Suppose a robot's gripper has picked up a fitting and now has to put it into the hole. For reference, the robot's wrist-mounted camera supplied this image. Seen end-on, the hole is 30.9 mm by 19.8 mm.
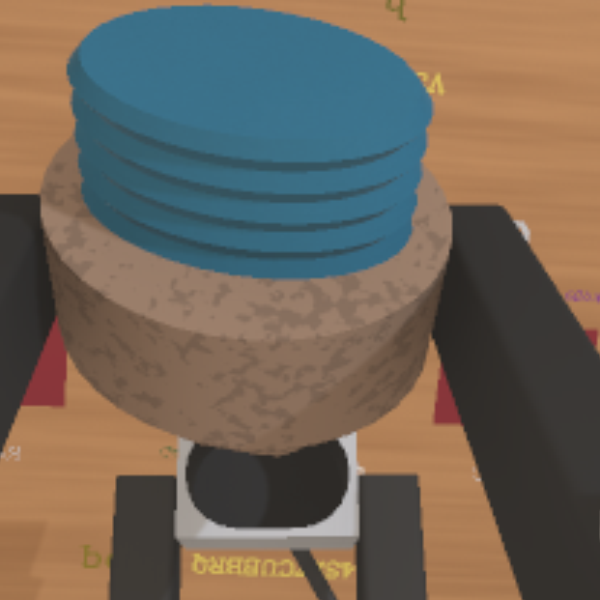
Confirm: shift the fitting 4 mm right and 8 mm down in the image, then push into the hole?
Not yet. Swing the fitting's back end 2° left and 20° down in the image, pivoting on its tip. Twist it 11° counterclockwise, as seen from its back end. Then make that move, and guide it straight in.
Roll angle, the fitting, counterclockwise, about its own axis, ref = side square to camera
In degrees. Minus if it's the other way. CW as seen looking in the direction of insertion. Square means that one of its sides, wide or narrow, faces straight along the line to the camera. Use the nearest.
-10
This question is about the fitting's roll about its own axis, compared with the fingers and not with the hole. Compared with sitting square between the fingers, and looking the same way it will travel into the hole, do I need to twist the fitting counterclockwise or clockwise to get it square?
counterclockwise
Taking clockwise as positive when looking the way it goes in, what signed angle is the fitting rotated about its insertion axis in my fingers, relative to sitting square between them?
10°
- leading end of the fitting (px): (240, 402)
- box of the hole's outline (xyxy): [186, 418, 348, 528]
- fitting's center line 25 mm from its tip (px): (242, 318)
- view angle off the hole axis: 7°
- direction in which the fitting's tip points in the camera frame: [-0.03, 0.72, 0.70]
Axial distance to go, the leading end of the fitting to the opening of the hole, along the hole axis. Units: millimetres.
Can't tell exactly from nearly end-on: roughly 22 to 47 mm. A look from the side would help.
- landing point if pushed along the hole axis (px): (244, 429)
